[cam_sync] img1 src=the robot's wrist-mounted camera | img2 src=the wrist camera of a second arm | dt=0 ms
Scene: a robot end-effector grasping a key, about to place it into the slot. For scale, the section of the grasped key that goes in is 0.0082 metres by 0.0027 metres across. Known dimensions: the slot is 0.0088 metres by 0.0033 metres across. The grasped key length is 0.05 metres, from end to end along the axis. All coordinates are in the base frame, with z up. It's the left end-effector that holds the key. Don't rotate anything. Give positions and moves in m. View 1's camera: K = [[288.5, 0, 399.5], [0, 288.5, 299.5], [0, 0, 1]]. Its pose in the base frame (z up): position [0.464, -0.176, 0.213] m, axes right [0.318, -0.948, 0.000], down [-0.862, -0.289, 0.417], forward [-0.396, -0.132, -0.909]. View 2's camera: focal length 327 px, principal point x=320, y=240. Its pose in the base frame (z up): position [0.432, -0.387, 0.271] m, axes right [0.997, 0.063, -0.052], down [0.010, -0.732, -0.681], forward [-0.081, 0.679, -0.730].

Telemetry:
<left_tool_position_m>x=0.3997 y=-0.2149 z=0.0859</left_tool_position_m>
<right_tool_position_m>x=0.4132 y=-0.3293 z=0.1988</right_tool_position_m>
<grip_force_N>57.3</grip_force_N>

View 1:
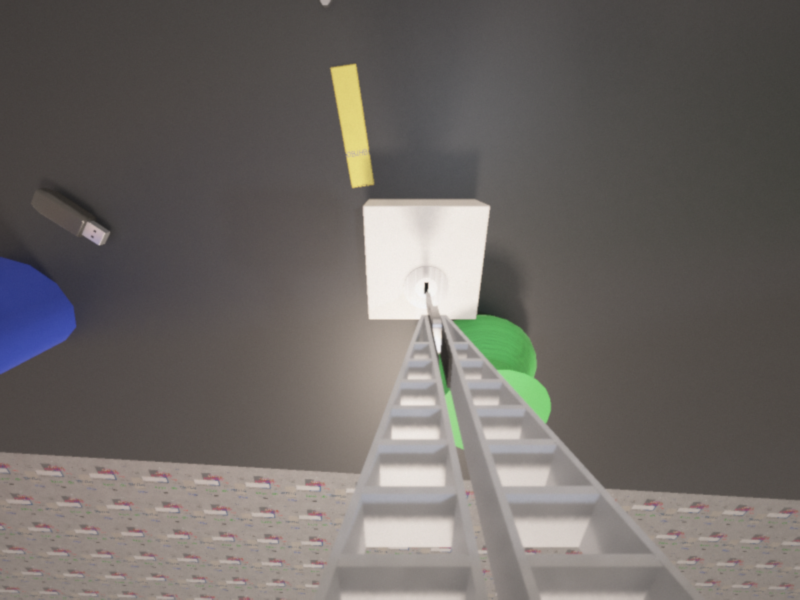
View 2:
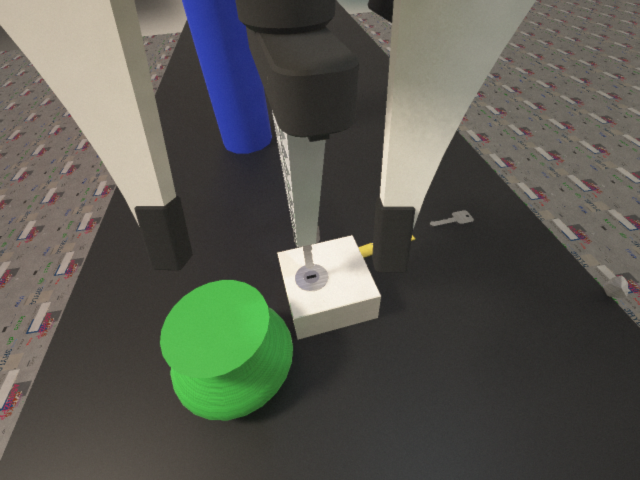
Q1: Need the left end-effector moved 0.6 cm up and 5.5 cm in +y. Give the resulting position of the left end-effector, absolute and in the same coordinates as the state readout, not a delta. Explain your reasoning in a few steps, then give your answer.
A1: Now at x=0.3997 y=-0.2149 z=0.0859
Move by x=0.0000 y=0.0550 z=0.0060
x: 0.3997 + 0.0000 = 0.3997
y: -0.2149 + 0.0550 = -0.1599
z: 0.0859 + 0.0060 = 0.0919
Answer: x=0.3997 y=-0.1599 z=0.0919
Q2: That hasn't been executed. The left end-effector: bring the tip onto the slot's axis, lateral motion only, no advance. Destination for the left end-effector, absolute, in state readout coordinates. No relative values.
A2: x=0.3996 y=-0.2151 z=0.0859
